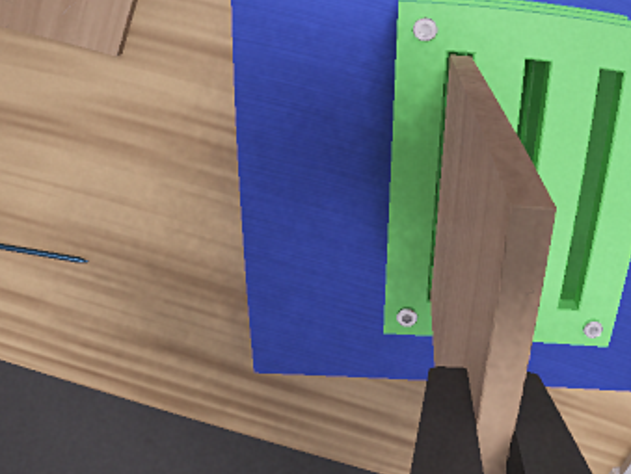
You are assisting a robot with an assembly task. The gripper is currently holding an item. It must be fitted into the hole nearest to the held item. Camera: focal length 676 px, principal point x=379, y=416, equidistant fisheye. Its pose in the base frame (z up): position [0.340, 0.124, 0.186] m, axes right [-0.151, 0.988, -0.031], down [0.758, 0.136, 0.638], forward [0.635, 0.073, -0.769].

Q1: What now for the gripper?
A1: It's lined up and straight, so slide it straight in.
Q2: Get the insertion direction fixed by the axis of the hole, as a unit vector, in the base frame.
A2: [0.00, 0.00, -1.00]
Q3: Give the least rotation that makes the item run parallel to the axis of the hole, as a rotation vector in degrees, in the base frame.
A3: [0, 0, 0]
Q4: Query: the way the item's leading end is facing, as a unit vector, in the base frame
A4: [0.00, 0.00, -1.00]
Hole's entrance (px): x=449, y=185
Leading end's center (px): x=449, y=185
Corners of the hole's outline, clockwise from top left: x=447, y=52, x=473, y=54, x=450, y=302, x=428, y=301
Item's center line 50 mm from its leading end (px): x=468, y=298
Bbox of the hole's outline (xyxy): [428, 52, 473, 302]
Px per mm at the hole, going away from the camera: 4.2
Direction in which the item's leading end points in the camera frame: [0.03, -0.64, 0.77]
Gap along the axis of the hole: 0 mm
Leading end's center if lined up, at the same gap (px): x=449, y=185
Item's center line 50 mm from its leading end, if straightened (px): x=469, y=298
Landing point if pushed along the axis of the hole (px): x=449, y=185
